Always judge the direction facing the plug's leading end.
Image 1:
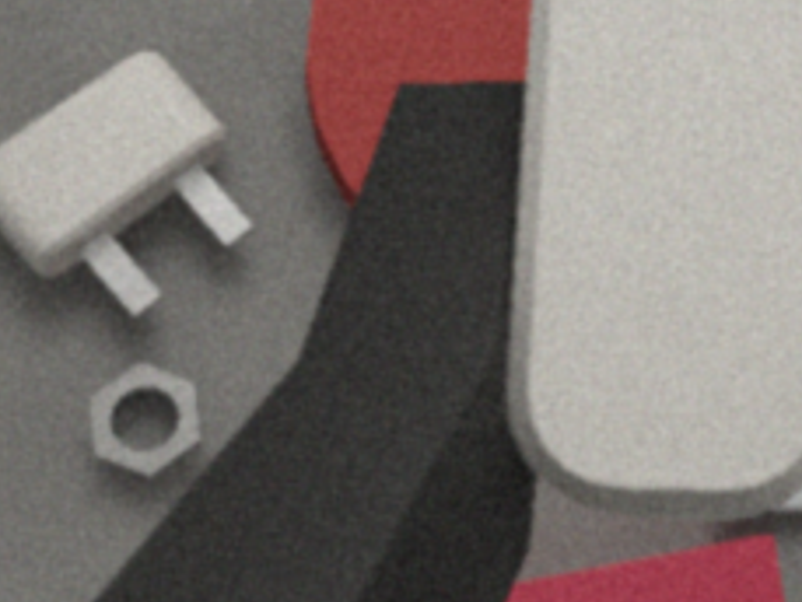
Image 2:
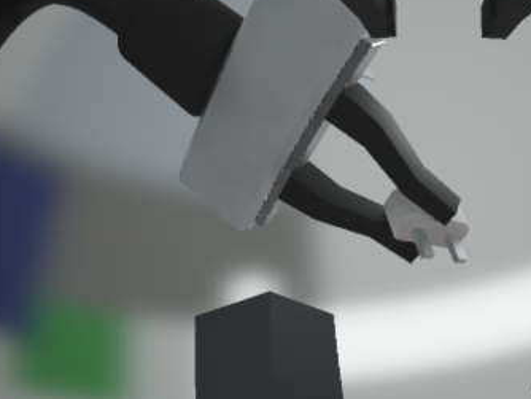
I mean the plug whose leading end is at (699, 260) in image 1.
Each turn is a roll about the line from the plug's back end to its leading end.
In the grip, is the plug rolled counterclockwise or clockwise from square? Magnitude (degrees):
counterclockwise, 3°
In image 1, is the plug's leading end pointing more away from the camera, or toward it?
away
